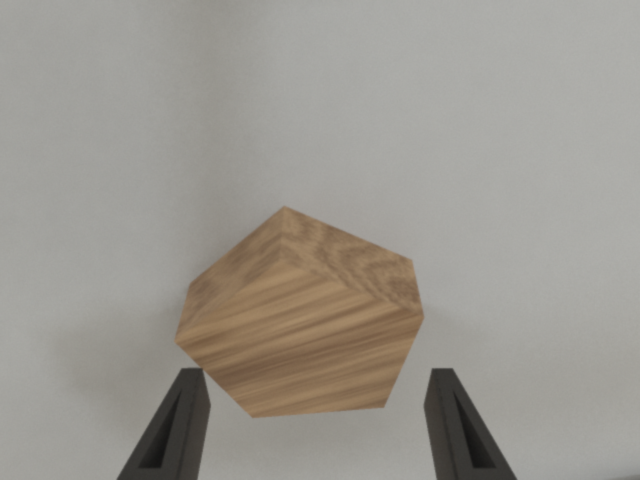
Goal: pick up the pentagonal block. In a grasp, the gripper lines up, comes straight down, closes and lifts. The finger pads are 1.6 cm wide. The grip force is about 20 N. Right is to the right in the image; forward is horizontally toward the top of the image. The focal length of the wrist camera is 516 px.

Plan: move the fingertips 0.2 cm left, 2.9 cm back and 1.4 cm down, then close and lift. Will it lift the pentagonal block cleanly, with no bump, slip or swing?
No.
